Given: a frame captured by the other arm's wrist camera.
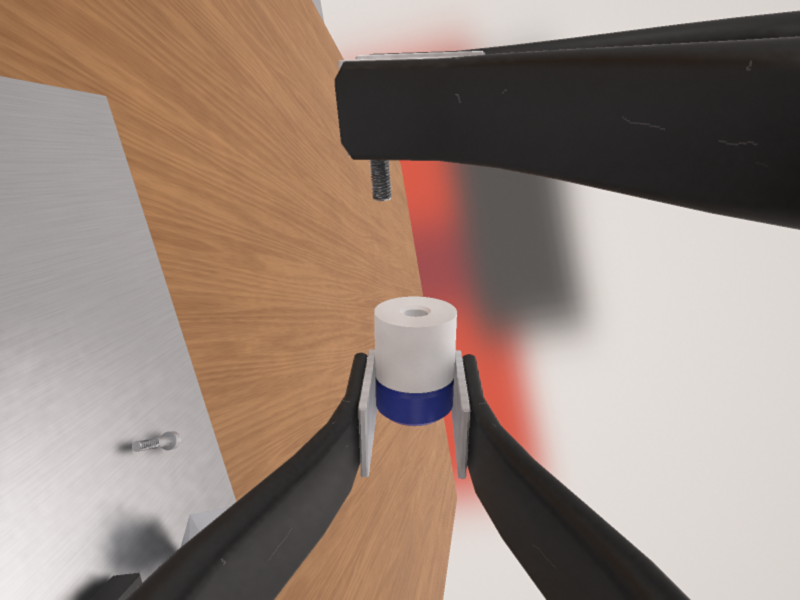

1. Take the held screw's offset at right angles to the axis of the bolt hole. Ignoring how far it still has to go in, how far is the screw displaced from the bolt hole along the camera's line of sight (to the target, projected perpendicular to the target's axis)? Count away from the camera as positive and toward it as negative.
+2 mm
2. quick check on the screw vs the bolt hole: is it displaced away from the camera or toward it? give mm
away from the camera, 2 mm
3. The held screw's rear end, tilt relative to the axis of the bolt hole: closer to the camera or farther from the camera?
closer
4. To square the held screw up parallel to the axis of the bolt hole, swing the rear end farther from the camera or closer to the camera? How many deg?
farther, 8°
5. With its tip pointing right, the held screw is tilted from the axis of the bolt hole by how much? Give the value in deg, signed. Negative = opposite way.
3
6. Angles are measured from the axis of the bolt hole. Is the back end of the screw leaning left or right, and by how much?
Left, 3°
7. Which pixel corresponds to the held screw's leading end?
(382,198)
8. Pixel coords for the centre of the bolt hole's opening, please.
(415,310)
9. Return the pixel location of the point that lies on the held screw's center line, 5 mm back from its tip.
(380,173)
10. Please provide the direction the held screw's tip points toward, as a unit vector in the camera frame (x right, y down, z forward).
[0.05, 0.87, 0.49]
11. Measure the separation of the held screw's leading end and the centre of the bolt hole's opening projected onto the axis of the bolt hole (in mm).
23 mm
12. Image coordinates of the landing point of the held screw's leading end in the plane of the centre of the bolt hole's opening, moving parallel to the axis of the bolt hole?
(383,307)
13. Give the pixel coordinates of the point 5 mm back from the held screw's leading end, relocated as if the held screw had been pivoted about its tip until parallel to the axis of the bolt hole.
(381,172)
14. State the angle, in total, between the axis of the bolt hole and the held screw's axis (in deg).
9°
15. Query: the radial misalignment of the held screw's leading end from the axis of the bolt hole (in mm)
7 mm
